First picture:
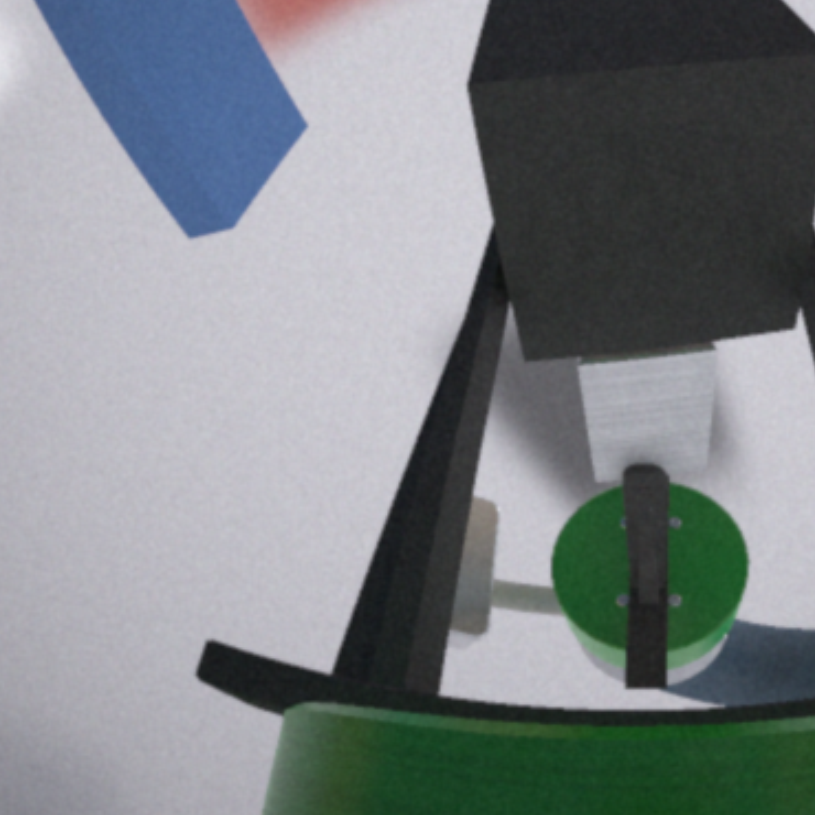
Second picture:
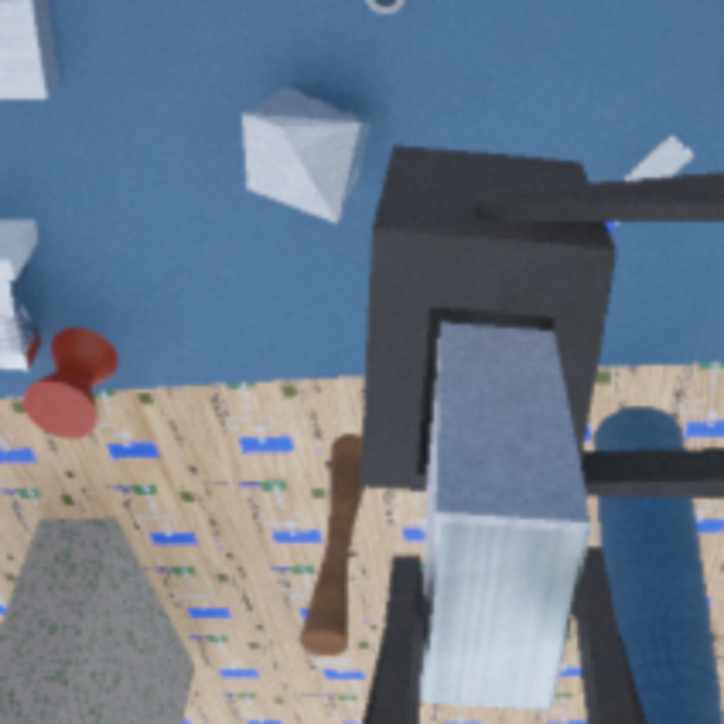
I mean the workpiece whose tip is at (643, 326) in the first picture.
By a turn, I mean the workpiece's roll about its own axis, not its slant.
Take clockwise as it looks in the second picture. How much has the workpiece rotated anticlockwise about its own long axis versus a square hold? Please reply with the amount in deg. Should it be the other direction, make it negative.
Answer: -8
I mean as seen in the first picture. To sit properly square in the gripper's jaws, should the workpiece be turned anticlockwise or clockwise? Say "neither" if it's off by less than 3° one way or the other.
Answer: clockwise
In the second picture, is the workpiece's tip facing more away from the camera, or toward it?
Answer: away
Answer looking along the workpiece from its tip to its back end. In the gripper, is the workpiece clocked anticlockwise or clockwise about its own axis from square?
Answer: anticlockwise
